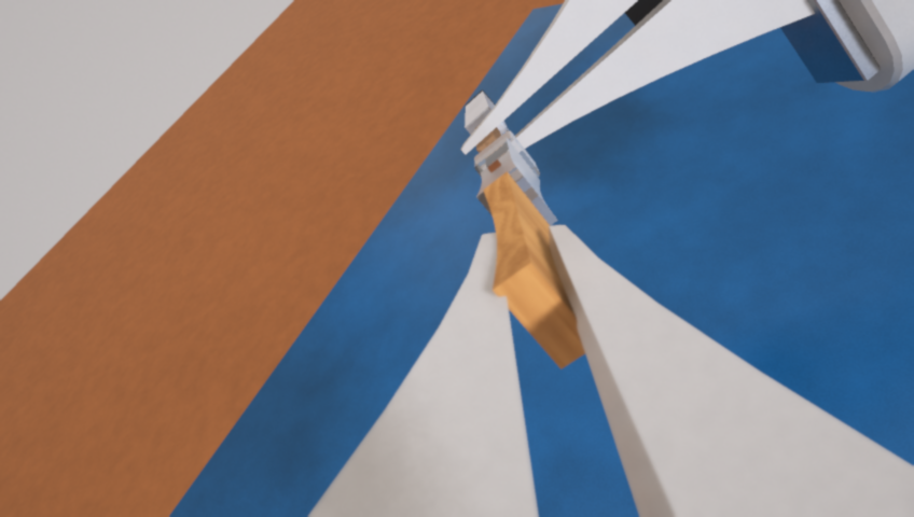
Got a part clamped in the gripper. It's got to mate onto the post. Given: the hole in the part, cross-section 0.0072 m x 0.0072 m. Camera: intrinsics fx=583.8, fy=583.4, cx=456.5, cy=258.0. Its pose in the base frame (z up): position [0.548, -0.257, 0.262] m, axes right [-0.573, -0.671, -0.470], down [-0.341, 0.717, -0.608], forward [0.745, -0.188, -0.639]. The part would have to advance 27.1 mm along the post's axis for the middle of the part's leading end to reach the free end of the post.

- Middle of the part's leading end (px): [504, 161]
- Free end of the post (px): [492, 151]
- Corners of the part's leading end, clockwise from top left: [473, 157], [509, 129], [536, 164], [500, 192]
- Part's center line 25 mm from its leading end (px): [511, 186]
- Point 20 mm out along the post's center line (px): [495, 163]
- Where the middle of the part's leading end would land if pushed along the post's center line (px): [499, 145]
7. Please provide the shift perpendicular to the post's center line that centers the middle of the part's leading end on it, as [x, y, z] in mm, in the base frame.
[1.1, 2.5, -0.5]
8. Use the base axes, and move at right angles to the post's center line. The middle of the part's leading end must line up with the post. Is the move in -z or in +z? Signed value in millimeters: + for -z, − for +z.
0.5
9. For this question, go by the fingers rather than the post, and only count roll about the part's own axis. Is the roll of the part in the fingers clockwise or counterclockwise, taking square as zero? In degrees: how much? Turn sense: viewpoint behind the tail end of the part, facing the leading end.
31 degrees counterclockwise
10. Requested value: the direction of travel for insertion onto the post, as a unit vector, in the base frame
[0.81, -0.43, -0.41]
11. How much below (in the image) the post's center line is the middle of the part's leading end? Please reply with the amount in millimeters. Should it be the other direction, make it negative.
-1.8
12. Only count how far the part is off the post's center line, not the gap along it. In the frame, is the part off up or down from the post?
up
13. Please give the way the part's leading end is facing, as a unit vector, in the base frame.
[0.81, -0.46, -0.37]
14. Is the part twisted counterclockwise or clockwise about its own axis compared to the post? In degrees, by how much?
3 degrees clockwise
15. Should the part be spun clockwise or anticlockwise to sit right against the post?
anticlockwise
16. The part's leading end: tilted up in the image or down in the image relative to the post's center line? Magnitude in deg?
3 degrees up
